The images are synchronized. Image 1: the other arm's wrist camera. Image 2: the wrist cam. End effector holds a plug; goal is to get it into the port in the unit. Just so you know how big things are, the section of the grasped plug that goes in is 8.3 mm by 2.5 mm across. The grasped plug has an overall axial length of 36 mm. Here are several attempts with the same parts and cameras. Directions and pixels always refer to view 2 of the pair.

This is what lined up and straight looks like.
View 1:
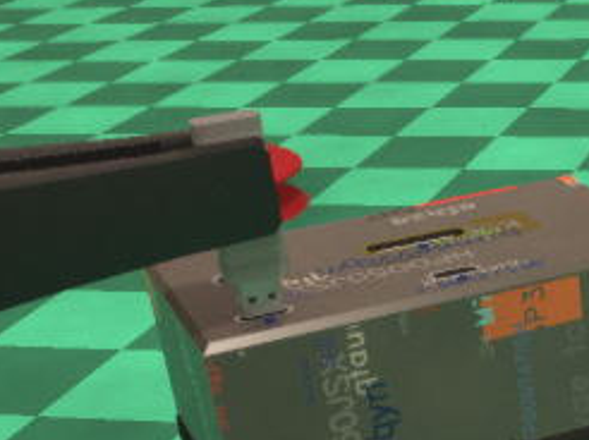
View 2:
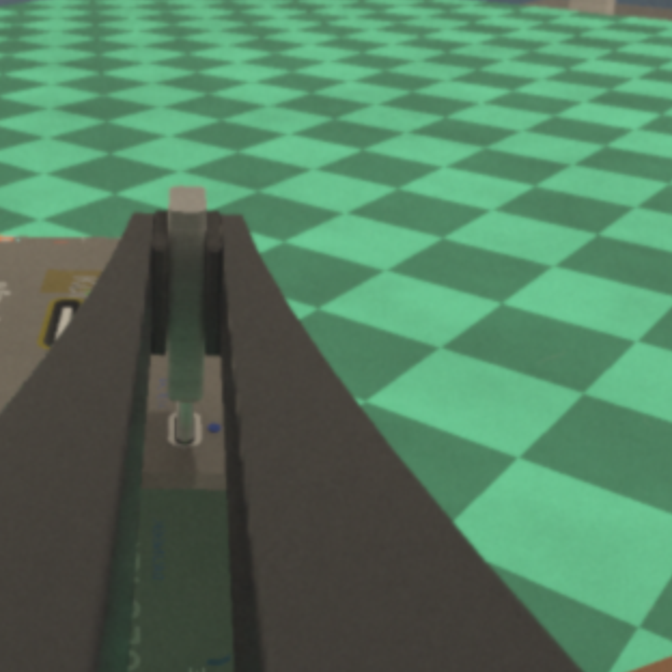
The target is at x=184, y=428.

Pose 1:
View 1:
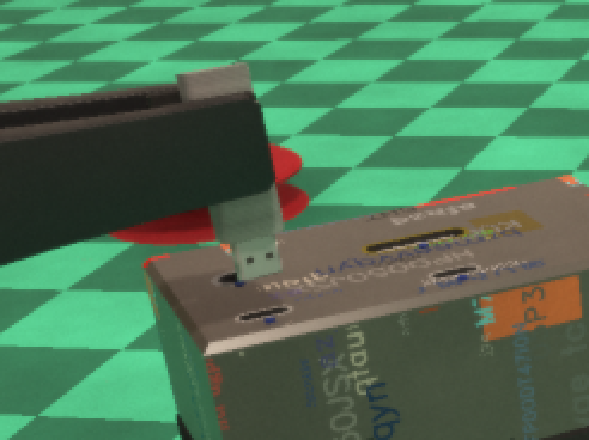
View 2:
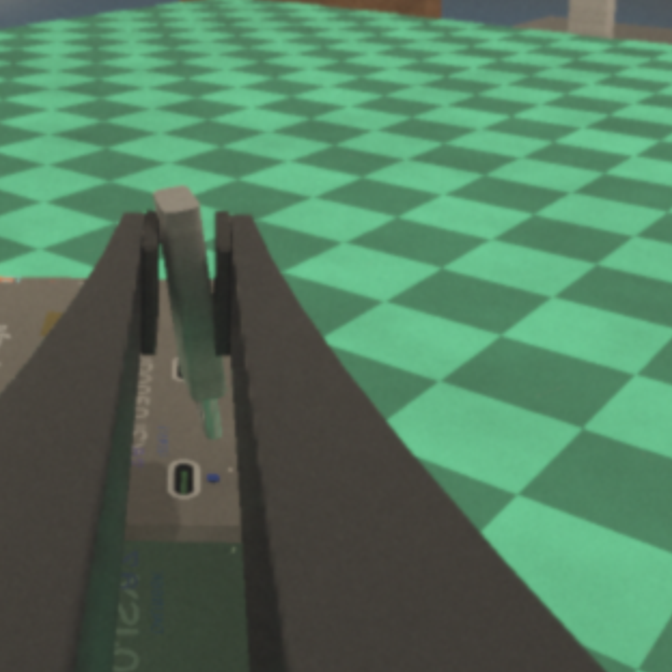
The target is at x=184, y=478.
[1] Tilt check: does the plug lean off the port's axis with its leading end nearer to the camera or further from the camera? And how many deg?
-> 1° further

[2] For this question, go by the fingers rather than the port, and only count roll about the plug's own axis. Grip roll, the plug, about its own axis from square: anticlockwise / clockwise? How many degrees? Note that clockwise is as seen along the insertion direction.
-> 11° anticlockwise

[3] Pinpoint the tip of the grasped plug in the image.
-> x=210, y=426

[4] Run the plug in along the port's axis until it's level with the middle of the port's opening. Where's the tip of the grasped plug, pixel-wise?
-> x=209, y=478

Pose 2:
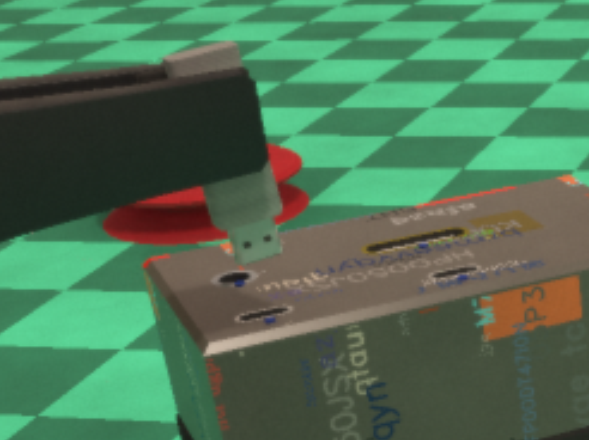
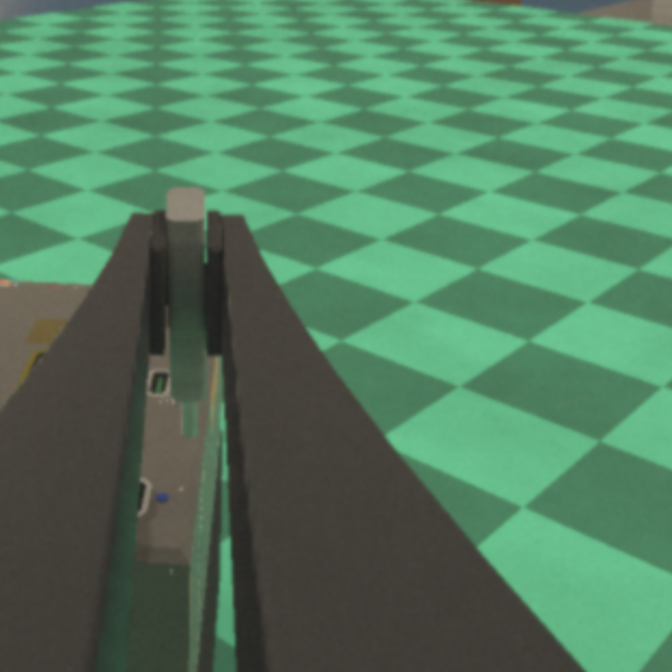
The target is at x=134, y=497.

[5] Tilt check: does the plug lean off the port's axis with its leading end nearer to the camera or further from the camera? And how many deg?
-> 5° further

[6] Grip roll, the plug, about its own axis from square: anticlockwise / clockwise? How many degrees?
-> 0°

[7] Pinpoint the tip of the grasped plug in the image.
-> x=189, y=422

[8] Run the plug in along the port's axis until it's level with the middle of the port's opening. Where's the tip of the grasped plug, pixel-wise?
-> x=188, y=501

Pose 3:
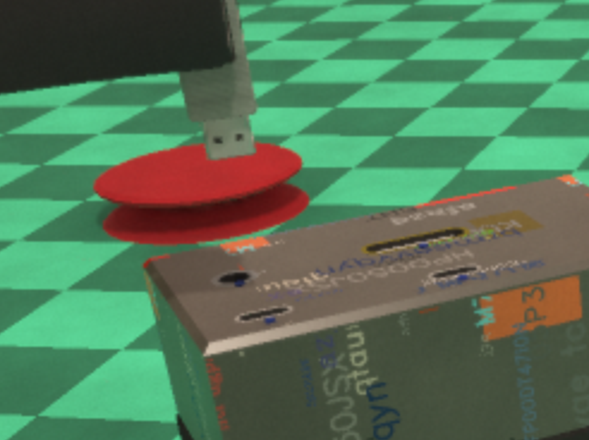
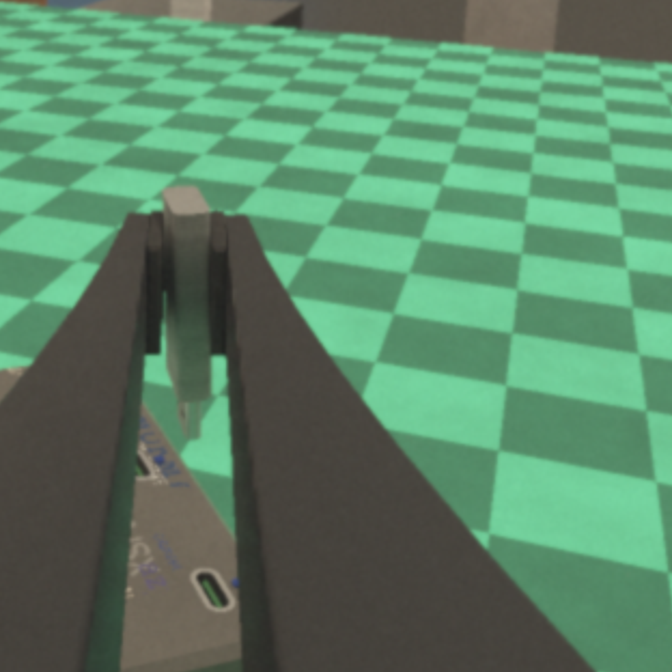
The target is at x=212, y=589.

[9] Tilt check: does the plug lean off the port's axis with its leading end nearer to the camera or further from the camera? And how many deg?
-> 1° further

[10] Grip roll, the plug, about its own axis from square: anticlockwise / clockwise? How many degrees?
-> 11° anticlockwise

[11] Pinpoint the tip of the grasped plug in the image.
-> x=189, y=426

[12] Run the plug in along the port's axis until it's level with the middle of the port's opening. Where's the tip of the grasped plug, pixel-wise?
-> x=182, y=592

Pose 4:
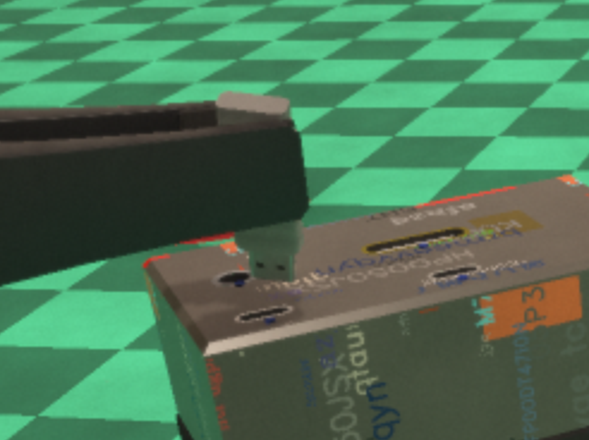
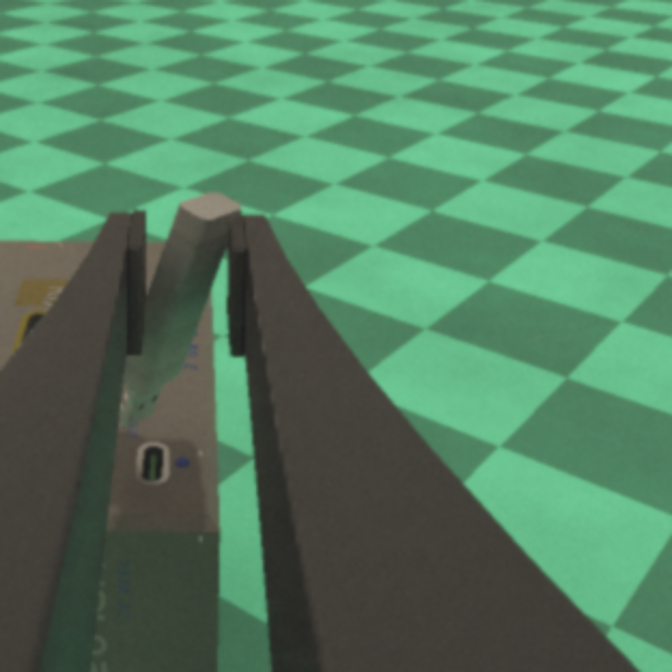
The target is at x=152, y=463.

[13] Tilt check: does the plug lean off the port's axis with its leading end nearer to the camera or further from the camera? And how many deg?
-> 1° further

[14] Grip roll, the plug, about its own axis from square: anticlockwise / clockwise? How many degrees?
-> 31° clockwise

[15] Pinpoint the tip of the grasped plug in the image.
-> x=134, y=417

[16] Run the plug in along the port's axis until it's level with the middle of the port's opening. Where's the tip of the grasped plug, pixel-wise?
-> x=134, y=449

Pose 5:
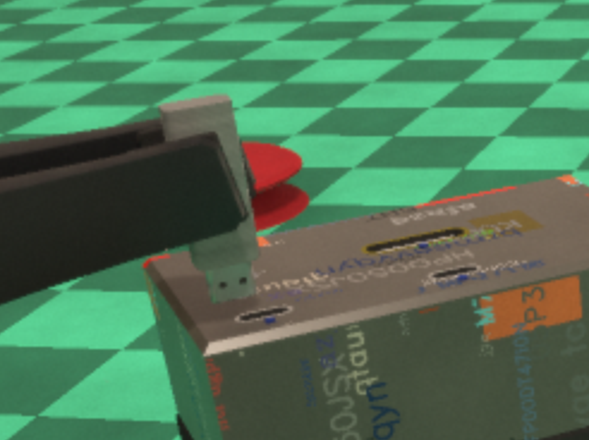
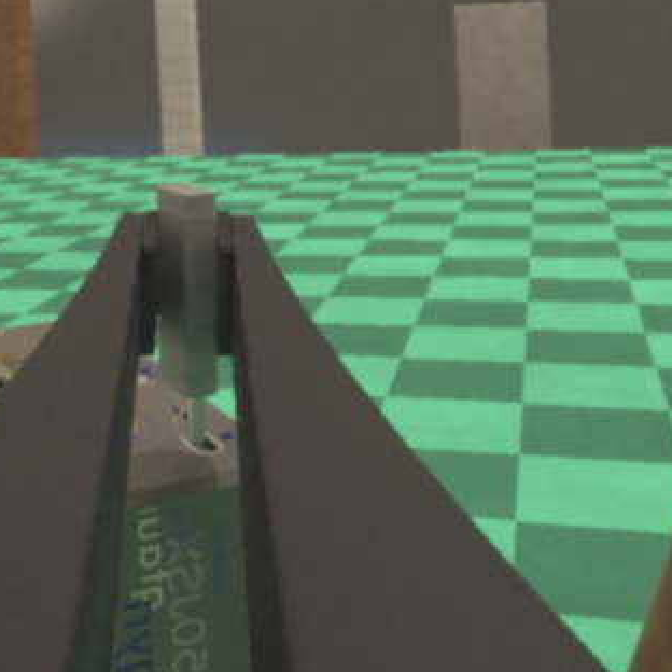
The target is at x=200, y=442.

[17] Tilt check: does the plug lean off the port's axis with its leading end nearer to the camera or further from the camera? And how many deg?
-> 1° nearer

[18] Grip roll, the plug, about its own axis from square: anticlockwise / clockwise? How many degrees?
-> 24° anticlockwise

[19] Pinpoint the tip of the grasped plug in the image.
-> x=188, y=435

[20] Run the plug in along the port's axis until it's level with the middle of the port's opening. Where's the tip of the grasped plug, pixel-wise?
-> x=189, y=455
